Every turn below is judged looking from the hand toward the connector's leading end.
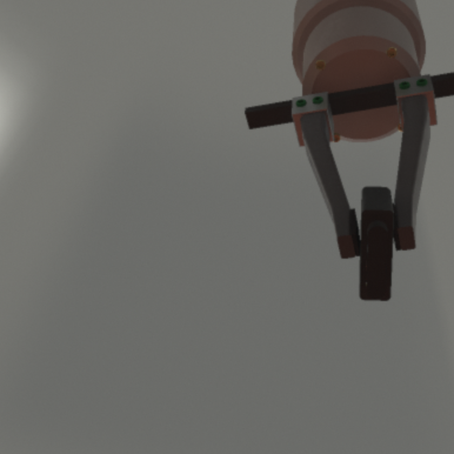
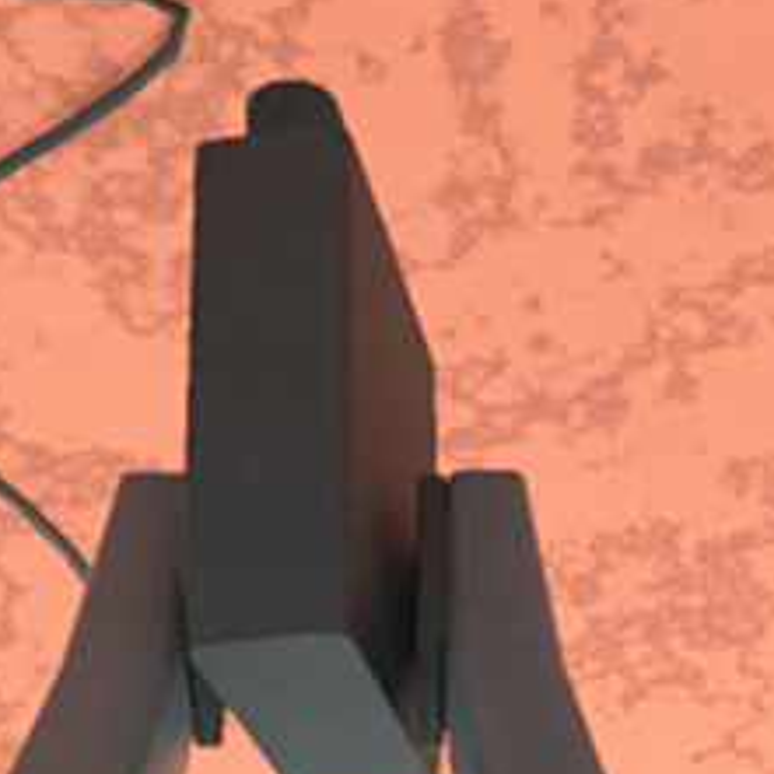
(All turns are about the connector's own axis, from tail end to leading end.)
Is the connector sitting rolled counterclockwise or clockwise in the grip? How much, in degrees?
Counterclockwise, 10.7°
